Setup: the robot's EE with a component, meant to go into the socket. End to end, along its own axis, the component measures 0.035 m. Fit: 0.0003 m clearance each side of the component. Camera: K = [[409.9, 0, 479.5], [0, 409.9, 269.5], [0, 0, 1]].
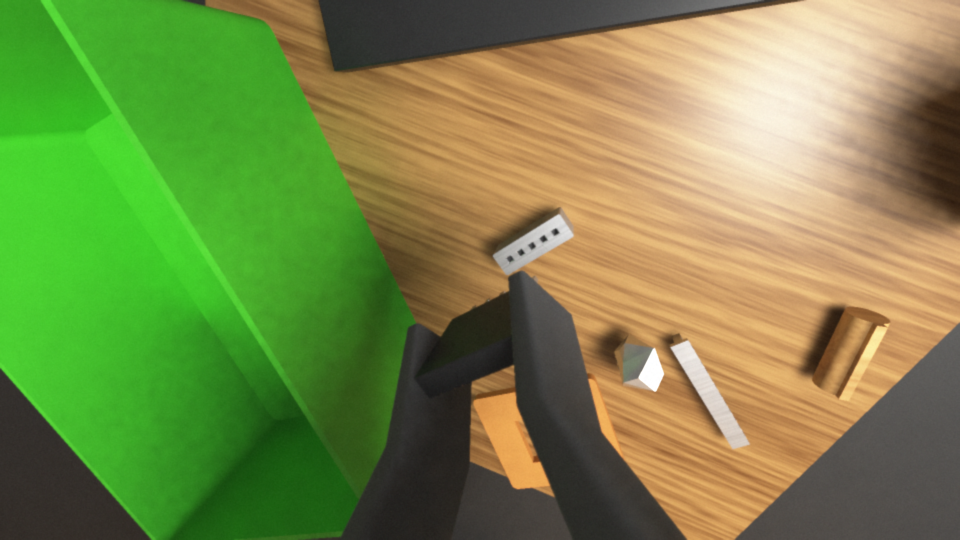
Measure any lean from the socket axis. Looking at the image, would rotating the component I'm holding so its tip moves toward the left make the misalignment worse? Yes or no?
No

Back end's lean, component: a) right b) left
b

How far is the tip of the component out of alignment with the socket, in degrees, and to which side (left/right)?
3 degrees, right

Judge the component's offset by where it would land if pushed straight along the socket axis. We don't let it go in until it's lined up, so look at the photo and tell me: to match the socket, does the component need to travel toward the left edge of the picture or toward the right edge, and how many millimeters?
Toward the right edge, 4 mm

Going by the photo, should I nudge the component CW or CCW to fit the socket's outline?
Nudge it 2° CCW.

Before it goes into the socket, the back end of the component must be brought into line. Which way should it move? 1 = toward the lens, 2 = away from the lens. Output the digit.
1

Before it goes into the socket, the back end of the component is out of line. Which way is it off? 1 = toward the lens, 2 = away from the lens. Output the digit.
2

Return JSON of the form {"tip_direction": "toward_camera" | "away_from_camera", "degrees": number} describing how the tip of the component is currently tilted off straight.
{"tip_direction": "toward_camera", "degrees": 2}
